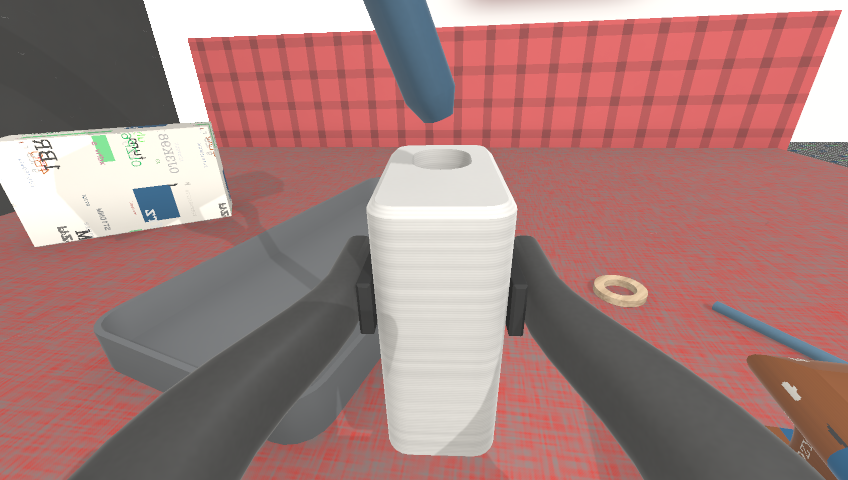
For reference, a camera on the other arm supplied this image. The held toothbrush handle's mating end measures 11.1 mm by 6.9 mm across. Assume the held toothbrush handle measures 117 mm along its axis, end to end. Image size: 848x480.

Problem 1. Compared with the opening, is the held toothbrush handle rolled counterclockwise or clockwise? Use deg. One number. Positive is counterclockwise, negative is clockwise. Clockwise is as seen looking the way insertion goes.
28.8
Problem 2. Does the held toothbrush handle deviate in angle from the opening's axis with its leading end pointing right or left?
Right
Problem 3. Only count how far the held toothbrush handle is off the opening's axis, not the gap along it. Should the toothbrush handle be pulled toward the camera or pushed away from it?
pushed
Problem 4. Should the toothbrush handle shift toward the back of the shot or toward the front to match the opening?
Toward the back
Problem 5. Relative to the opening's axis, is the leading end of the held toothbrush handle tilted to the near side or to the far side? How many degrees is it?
1.4° to the far side
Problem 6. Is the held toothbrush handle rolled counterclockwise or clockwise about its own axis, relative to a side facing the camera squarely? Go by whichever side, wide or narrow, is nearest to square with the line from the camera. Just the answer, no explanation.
Counterclockwise
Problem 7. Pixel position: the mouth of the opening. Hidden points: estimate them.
(441, 158)
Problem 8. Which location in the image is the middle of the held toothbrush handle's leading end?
(438, 117)
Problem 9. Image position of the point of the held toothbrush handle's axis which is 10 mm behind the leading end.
(415, 57)
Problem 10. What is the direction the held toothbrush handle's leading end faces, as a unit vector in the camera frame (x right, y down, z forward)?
[0.38, 0.82, 0.43]
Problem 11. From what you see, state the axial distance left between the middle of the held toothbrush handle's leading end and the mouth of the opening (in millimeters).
9.5
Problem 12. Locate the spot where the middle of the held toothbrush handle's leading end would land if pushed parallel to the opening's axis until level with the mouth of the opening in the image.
(438, 172)
